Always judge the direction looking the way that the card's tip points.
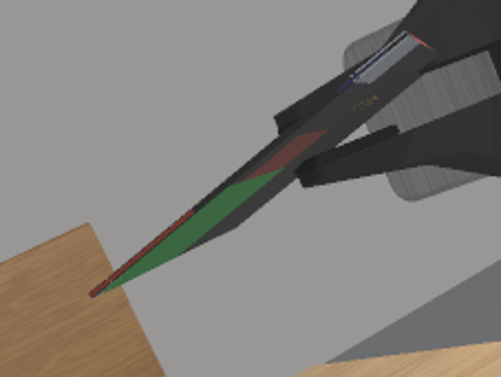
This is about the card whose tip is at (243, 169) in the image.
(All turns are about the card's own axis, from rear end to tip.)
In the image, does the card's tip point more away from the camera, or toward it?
Toward
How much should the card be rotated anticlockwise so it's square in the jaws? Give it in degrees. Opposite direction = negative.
17
